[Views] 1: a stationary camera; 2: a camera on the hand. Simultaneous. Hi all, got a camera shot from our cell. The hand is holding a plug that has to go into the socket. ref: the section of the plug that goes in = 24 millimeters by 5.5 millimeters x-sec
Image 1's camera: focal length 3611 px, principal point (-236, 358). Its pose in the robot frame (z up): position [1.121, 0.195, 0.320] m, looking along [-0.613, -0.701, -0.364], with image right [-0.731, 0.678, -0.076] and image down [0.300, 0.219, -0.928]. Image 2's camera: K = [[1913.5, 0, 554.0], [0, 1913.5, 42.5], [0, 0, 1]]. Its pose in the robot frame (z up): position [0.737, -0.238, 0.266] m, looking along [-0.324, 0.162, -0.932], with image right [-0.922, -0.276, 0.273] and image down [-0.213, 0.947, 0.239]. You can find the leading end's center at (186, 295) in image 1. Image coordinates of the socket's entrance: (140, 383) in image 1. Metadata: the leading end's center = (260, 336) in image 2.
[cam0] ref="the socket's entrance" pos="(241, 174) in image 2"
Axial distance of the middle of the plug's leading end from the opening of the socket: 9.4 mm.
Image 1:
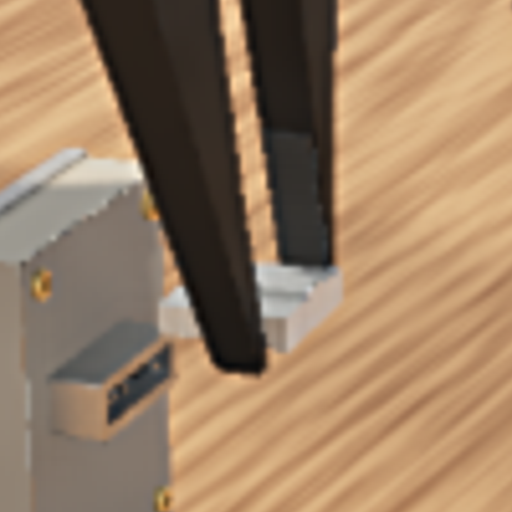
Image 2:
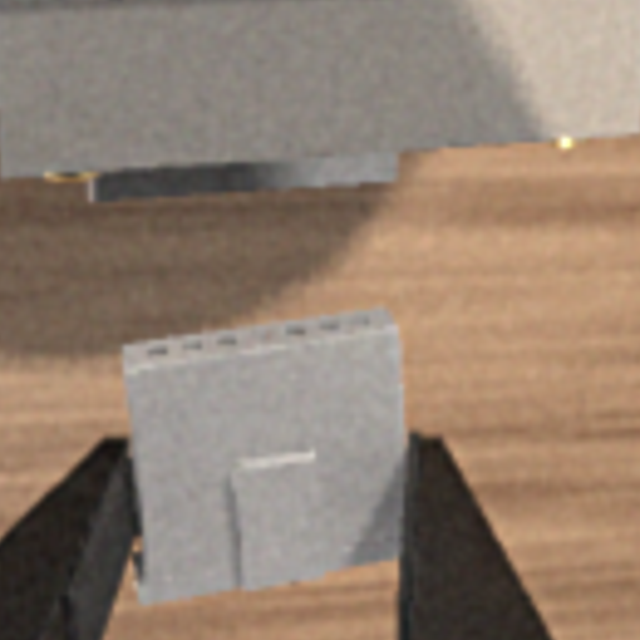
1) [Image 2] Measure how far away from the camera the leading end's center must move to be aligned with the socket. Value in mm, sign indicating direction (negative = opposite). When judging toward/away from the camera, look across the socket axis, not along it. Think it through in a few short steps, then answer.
Image 2: leading end at (260, 336), socket at (241, 174)
Image 1: leading end at (186, 295), socket at (140, 383)
Let g be the gap along the axis, d the offset away from image 2's camera, and s the offset to the right in image 2
s ≈ 1.4 mm
In image 2 it looks 14.3 mm out along the axis: 0.95 g - 0.31 d = 14.3
In image 1 it looks -15.6 mm across the axis (down is positive): 0.86 d - 0.52 s = -15.6
Solving: g = 9.4 mm, d = -17.3 mm
=> 17.3

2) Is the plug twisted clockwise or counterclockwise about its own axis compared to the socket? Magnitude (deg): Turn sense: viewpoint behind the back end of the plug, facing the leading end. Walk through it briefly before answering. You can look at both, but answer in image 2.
Across its leading end, its midline runs from (122, 356) to (393, 316)
Matched to the socket, that would run from (122, 355) to (394, 317)
So it's rolled about 1° clockwise
=> Clockwise, 1°

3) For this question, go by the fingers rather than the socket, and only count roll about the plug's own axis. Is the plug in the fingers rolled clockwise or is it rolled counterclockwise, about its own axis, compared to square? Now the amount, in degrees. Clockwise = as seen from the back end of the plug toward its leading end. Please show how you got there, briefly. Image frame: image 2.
Across its leading end, its midline runs from (122, 356) to (393, 316)
Square in the fingers, that would run from (123, 342) to (396, 329)
So it's rolled about 14° clockwise
=> Clockwise, 14°

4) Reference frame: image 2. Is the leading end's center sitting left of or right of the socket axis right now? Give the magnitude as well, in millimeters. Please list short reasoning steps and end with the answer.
Leading end at (260, 336), socket at (241, 174)
Gap along the axis ≈ 9.4 mm
Pushed straight in, it lands at (258, 235)
Its miss has a component of 15.5 px right
Scale that way ≈ 11.09 px/mm
Offset = 15.5 / 11.09 = 1.4 mm
=> Right, 1.4 mm

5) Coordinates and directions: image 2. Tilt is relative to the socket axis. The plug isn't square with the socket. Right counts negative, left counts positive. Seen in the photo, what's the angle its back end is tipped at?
-3°

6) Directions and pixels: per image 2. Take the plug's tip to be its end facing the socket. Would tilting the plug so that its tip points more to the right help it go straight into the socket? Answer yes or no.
yes
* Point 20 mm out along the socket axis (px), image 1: (249, 399)
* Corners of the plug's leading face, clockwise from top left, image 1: (157, 303), (213, 256), (213, 287), (158, 334)
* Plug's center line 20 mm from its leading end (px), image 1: (300, 308)
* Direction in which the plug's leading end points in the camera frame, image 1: [-0.88, -0.12, 0.47]
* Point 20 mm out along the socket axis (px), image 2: (246, 368)
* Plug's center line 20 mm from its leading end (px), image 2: (276, 539)
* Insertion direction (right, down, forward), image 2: [0.02, -0.97, -0.24]
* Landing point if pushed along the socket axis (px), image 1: (134, 288)
